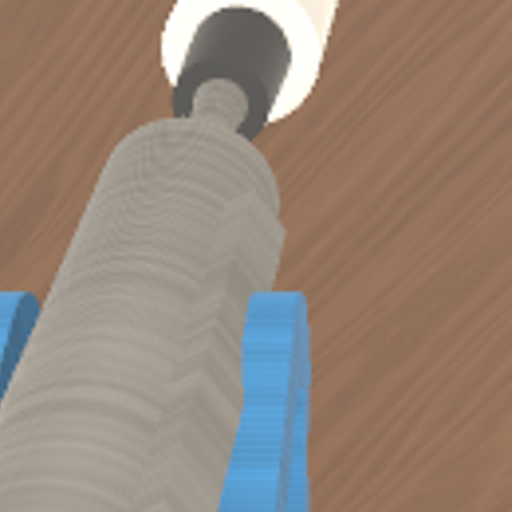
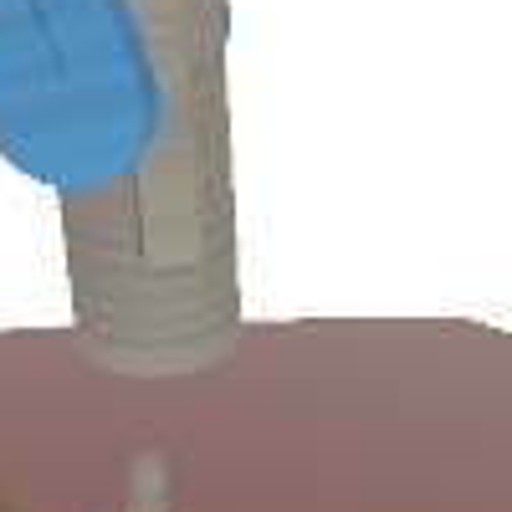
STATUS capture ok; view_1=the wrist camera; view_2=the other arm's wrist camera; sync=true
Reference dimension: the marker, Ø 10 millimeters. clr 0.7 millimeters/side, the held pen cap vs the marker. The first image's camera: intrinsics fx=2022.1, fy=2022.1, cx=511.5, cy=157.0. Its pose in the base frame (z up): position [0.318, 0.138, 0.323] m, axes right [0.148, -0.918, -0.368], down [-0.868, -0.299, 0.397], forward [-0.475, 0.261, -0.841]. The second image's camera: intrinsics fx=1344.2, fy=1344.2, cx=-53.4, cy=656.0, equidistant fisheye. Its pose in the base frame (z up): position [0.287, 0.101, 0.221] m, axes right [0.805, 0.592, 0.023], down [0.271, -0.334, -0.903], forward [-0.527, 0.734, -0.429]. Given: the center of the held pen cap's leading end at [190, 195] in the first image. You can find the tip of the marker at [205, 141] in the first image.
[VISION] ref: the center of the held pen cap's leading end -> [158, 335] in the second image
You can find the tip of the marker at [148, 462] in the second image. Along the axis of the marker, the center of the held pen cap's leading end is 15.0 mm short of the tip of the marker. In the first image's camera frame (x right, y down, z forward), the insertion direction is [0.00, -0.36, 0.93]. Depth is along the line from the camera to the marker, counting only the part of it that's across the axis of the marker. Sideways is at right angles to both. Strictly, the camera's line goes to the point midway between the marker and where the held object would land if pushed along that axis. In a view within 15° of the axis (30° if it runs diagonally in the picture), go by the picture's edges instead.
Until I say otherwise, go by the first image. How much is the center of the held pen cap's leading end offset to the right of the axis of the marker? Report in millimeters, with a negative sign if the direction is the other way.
0.5
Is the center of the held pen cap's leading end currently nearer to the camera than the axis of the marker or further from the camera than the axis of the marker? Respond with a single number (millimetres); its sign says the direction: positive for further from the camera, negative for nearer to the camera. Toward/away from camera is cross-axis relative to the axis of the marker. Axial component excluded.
-1.4
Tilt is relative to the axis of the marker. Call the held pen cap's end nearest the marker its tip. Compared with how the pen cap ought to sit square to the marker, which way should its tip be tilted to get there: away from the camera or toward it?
Away from the camera
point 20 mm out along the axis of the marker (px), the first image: [169, 232]
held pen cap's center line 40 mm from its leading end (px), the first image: [87, 493]
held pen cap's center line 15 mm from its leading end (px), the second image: [144, 176]
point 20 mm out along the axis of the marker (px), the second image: [150, 278]
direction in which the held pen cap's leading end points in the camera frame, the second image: [0.16, 0.72, 0.68]
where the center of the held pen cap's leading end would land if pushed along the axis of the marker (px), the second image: [156, 470]
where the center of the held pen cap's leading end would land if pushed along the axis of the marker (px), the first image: [216, 130]
